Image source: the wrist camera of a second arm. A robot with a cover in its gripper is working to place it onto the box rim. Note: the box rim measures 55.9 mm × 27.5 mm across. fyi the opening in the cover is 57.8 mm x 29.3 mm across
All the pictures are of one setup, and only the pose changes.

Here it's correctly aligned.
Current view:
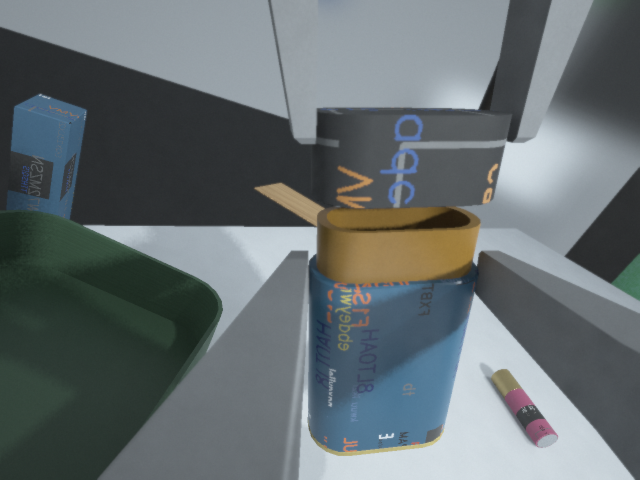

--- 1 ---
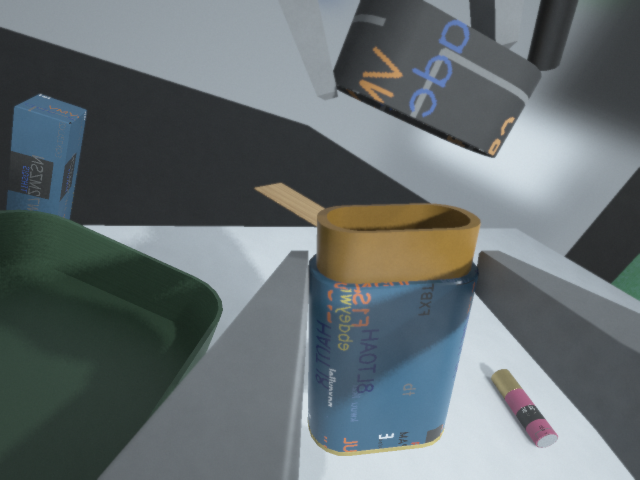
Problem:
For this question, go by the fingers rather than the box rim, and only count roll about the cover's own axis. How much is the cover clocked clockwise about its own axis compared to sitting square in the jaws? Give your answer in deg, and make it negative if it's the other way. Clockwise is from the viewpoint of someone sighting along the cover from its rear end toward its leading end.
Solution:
-9
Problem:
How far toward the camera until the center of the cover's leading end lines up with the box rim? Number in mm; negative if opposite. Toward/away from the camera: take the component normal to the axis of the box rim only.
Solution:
7.4
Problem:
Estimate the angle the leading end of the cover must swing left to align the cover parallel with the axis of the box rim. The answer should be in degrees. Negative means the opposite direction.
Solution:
-20

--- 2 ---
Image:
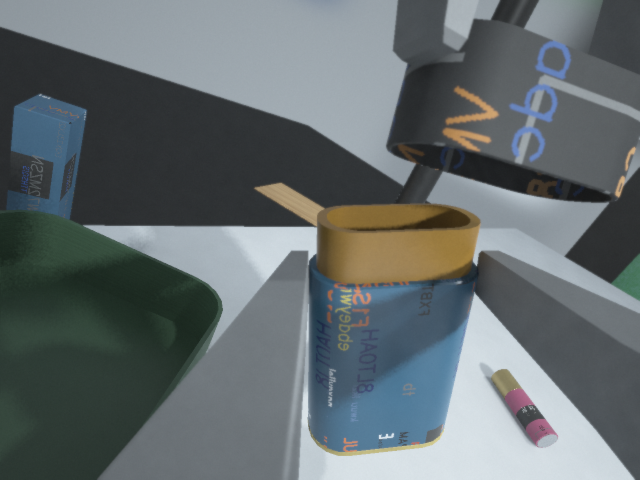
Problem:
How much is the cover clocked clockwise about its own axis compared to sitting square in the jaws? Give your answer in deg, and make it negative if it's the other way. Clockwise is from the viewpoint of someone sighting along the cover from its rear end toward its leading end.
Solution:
14
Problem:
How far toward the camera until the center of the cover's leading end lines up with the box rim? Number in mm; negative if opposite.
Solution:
-16.5
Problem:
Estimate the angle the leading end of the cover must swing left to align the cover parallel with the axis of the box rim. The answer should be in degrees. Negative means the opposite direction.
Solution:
-6

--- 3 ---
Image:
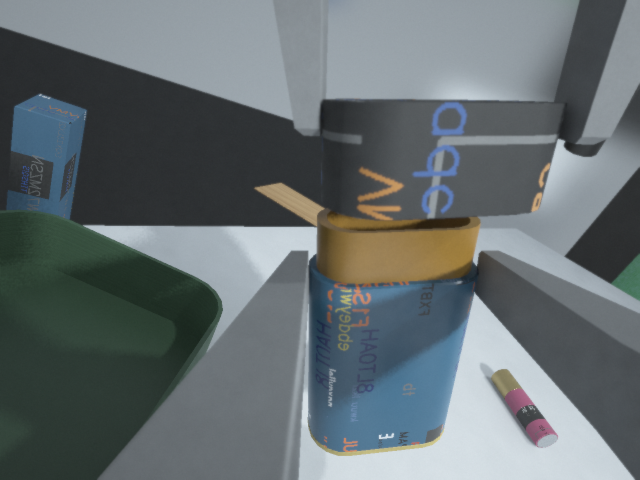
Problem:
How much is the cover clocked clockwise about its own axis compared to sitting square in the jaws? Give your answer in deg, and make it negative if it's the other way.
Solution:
-16
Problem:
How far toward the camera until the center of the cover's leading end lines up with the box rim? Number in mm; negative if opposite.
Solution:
-18.5
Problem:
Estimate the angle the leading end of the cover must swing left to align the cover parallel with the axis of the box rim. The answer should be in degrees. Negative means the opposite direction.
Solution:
0
